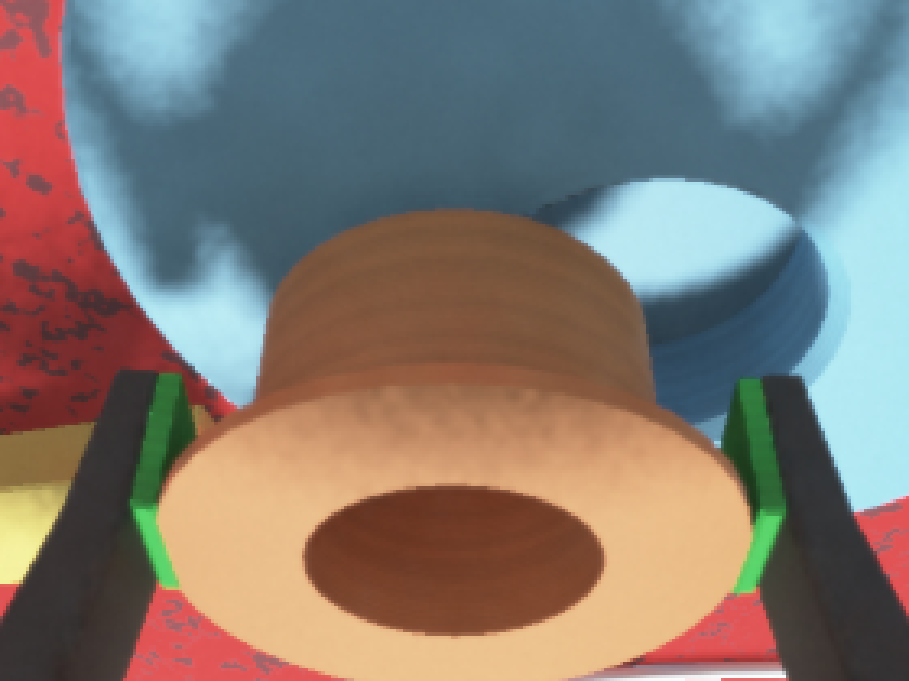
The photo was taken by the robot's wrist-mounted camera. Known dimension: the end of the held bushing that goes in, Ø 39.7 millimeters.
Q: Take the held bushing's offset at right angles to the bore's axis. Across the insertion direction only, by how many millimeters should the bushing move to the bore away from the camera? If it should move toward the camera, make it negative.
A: +2.3 mm
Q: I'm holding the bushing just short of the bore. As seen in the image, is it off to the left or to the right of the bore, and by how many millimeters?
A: To the left, 20.3 mm
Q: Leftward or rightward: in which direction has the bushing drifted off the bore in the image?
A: Leftward
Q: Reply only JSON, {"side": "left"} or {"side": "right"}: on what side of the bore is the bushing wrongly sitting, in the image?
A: {"side": "left"}
